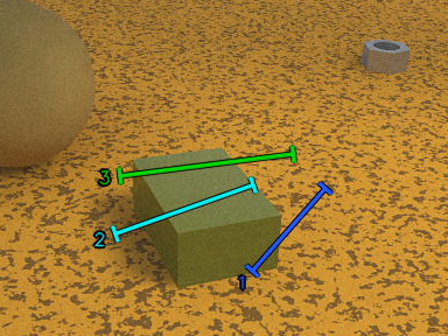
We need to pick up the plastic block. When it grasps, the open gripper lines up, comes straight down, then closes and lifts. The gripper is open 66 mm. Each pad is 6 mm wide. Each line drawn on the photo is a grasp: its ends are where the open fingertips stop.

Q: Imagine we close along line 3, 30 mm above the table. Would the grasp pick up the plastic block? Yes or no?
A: No
